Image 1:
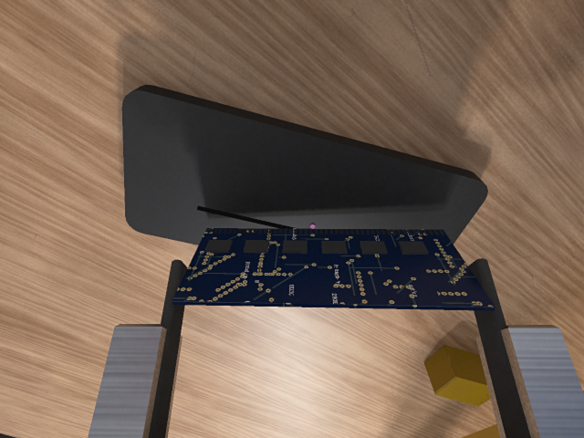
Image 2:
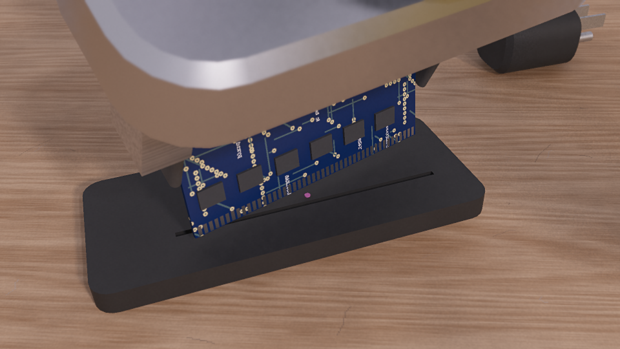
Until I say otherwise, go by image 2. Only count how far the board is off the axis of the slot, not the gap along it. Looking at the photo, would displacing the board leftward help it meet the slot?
Yes
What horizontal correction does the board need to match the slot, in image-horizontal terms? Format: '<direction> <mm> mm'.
left 1.5 mm
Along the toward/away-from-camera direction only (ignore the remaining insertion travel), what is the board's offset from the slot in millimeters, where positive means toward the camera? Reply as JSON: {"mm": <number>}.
{"mm": -6.5}
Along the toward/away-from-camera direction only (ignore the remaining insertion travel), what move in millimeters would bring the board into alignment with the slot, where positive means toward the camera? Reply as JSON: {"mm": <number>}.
{"mm": 6.5}
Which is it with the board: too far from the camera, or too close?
Too far from the camera, 6.5 mm.
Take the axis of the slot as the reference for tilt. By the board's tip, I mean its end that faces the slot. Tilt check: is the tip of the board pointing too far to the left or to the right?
right
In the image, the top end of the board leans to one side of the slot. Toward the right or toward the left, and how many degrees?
Toward the left, 3°
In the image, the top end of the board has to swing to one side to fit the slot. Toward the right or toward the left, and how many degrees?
Toward the right, 3°
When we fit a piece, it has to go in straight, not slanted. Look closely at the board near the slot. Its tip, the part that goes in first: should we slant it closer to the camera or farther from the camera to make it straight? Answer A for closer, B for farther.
B
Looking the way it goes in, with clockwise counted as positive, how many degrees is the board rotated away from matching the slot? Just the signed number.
-16
